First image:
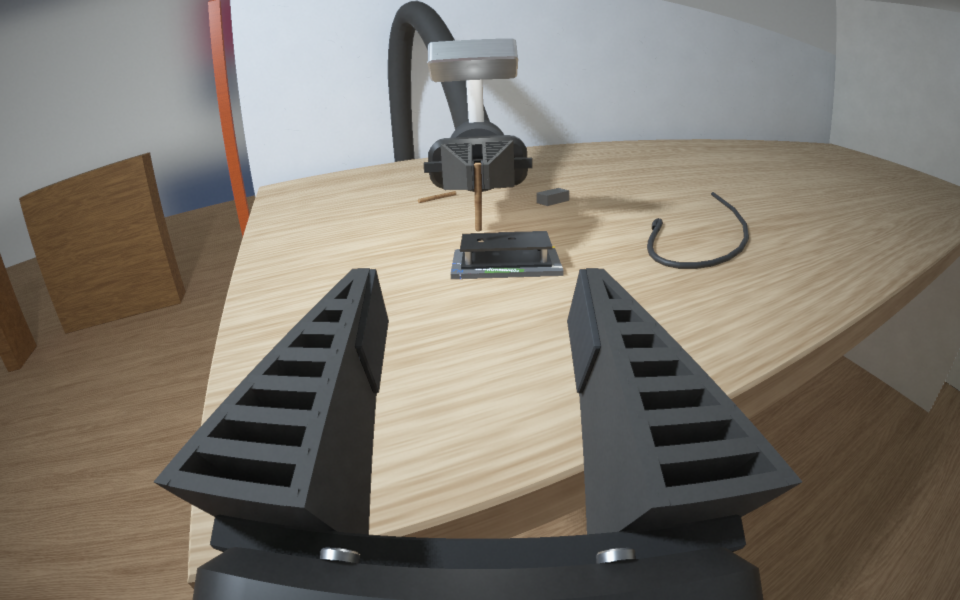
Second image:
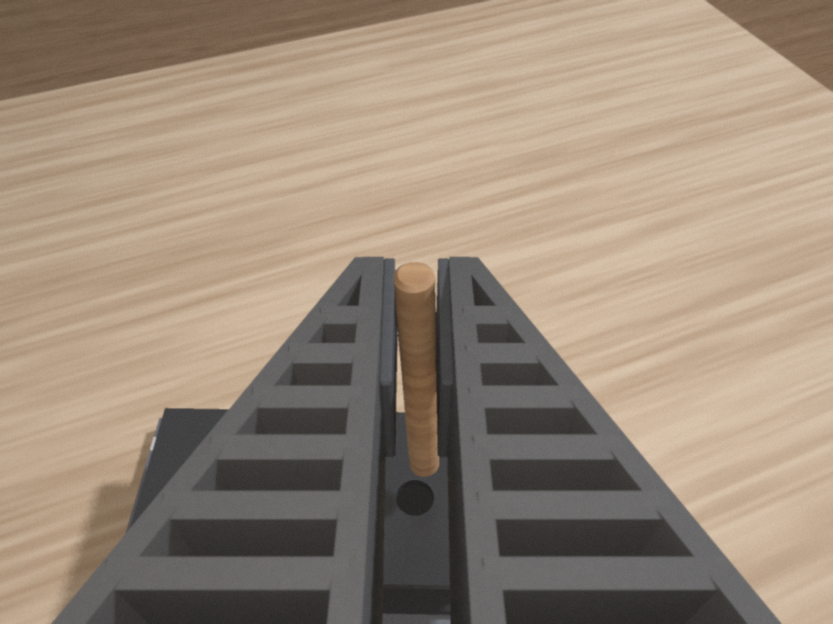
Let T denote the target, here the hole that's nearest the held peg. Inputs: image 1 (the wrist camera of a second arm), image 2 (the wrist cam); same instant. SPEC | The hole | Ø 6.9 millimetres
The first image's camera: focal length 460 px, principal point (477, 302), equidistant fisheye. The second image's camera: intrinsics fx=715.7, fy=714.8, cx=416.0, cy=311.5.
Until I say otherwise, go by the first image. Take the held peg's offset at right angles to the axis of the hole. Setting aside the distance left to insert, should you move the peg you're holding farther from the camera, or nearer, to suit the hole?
Farther
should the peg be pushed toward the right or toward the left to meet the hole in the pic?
toward the right
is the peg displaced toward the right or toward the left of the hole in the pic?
toward the left
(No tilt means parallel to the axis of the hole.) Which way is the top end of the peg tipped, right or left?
It's tipped right.
